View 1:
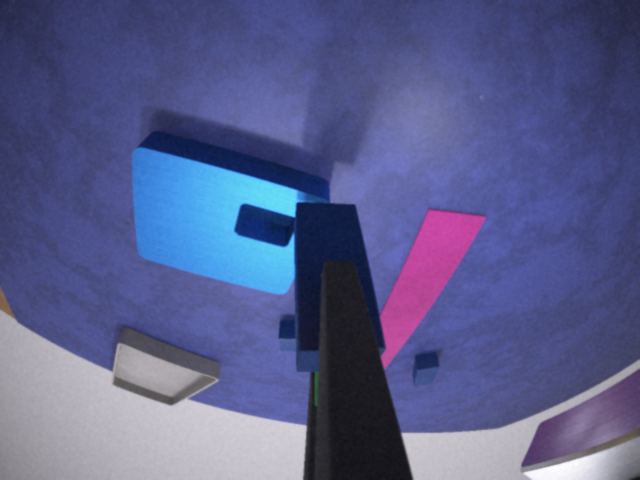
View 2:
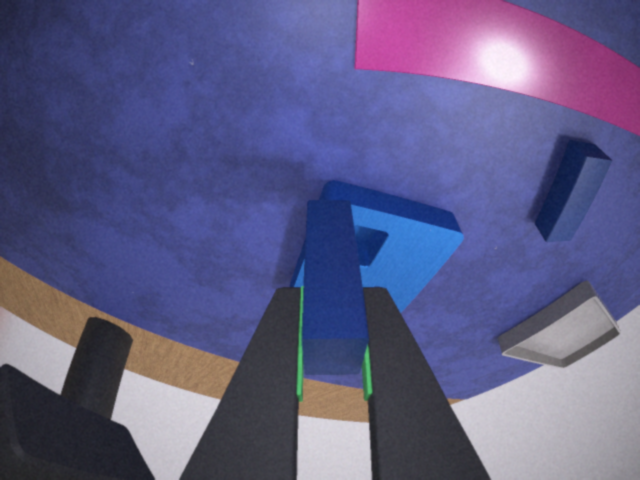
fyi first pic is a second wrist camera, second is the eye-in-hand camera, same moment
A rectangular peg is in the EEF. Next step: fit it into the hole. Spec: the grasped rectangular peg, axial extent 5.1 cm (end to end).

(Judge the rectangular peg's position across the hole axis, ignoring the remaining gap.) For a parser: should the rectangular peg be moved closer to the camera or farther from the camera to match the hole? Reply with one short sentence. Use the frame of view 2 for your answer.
It should be moved farther from the camera.
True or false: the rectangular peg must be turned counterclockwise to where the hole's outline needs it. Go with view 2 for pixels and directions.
False
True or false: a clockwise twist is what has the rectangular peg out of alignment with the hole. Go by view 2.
False
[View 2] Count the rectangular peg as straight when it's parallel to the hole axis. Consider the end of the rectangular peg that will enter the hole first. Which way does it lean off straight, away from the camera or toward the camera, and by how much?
Away from the camera, 4°
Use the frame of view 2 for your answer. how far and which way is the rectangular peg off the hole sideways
12 mm left
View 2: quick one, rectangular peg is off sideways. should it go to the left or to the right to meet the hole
to the right
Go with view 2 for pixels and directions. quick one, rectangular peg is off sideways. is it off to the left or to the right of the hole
to the left
